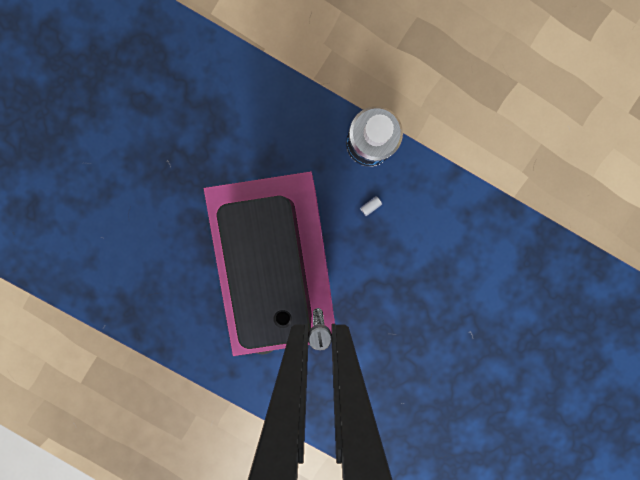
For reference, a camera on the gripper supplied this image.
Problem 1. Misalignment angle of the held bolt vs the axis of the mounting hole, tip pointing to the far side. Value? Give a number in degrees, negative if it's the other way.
-3

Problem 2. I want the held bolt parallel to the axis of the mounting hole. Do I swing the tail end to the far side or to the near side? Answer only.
Near side

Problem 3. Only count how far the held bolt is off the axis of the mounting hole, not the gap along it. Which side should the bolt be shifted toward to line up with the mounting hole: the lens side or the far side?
the far side

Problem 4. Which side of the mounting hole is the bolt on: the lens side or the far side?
the lens side
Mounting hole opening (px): (282, 319)

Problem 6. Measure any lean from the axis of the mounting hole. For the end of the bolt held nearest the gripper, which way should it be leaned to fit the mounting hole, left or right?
left

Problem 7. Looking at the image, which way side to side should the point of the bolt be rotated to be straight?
Right
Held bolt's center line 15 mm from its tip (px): (319, 327)
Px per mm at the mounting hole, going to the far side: 2.5
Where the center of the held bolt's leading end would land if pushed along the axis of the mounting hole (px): (317, 312)
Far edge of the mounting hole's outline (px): (281, 325)
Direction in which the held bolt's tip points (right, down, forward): [-0.04, -0.13, 0.99]
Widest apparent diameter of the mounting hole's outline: 14 px
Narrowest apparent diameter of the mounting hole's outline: 14 px
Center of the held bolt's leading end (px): (317, 312)
